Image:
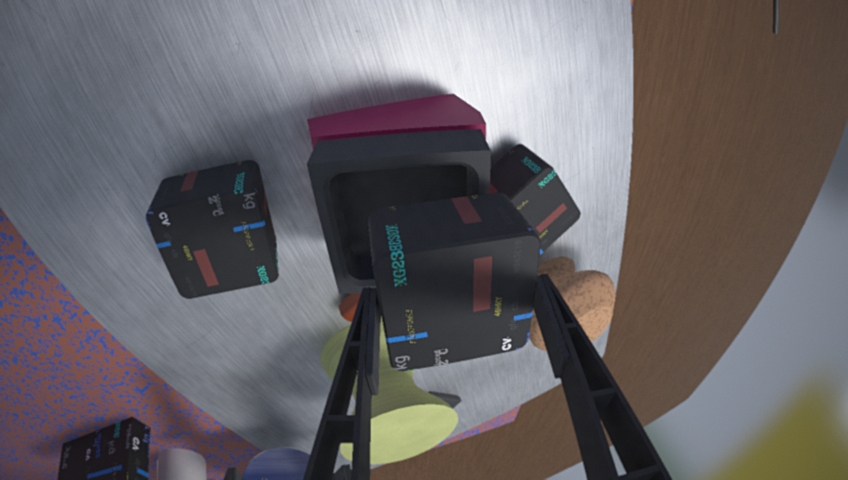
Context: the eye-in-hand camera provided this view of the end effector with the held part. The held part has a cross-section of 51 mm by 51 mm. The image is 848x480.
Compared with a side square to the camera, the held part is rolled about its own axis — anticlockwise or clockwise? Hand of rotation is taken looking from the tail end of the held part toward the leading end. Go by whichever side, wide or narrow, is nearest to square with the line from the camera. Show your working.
Across its leading end, its midline runs from [378, 269] to [504, 250]
Square to the camera, that would run from [382, 282] to [503, 236]
So it's rolled about 15° clockwise
Final answer: Clockwise

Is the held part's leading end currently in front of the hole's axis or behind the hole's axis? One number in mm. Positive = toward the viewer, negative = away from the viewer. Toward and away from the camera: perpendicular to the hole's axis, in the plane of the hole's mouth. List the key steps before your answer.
Leading end at [442, 259], hole at [405, 230]
Gap along the axis ≈ 12.2 mm
Pushed straight in, it lands at [440, 239]
Its miss has a component of 11.5 px away from the viewer
Scale that way ≈ 2.0 px/mm
Offset = 11.5 / 2.0 = 5.8 mm
Final answer: -5.8

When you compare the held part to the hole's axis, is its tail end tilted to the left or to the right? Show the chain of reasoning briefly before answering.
Leading end at [442, 259]
20 mm back along its center line: [454, 292]
If it were straight, that would be at [447, 297]
The difference has a component of 7.5 px to the right
At about 2.94 px/mm, that's 7.5 / 2.94 = 2.6 mm
Its tail end leans asin(2.6 / 20) = 7° that way, so its leading end points to the left
Final answer: Right

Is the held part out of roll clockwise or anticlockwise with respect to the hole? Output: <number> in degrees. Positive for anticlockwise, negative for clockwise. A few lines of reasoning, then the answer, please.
Across its leading end, its midline runs from [378, 269] to [504, 250]
Matched to the hole, that would run from [378, 269] to [504, 250]
So it's rolled about 0°
Final answer: 0

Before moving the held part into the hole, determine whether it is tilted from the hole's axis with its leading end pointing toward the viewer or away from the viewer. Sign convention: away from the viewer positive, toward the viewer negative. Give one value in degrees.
7

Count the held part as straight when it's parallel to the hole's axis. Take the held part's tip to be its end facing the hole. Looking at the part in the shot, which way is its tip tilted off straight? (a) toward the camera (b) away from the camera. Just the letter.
b

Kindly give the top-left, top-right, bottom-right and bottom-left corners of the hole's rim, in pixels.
[325, 176], [474, 165], [471, 275], [349, 283]

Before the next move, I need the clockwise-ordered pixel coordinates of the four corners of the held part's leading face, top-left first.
[369, 210], [506, 192], [501, 298], [386, 317]

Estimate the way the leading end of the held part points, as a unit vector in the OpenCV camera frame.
[-0.17, -0.50, 0.85]

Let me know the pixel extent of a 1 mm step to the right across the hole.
2.5

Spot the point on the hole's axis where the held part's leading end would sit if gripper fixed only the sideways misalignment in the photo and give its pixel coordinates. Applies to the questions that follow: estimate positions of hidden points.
[405, 250]
